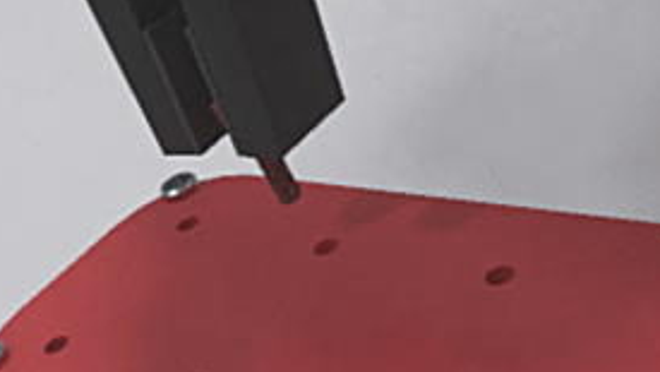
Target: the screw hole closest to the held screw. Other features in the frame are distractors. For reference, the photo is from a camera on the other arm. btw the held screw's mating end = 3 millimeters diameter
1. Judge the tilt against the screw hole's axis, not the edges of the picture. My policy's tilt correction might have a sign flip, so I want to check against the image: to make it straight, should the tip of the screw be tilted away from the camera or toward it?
The tip should be tilted toward the camera.

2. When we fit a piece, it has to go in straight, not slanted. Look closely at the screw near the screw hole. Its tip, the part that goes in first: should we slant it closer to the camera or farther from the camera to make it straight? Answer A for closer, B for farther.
A

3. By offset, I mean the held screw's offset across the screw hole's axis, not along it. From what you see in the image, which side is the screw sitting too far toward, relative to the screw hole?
The left
